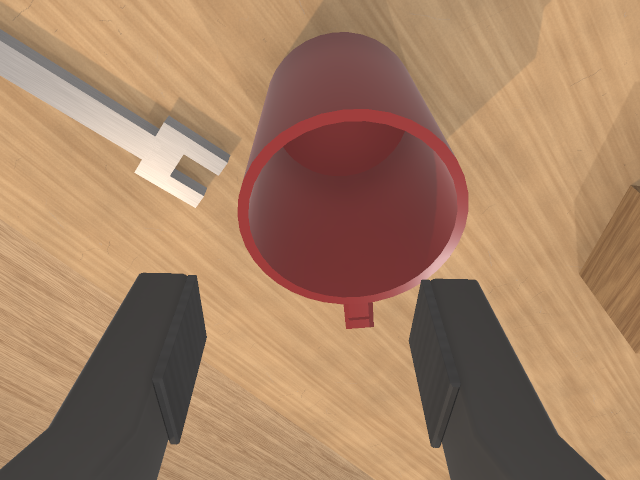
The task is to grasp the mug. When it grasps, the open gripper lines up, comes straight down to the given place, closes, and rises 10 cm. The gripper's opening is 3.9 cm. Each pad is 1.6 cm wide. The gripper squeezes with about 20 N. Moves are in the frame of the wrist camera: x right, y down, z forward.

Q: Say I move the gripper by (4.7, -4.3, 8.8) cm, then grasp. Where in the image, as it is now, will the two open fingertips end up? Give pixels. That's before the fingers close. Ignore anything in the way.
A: (388, 158) and (491, 161)

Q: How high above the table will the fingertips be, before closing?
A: 6.4 cm

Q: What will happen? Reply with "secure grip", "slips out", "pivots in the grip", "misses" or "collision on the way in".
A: secure grip
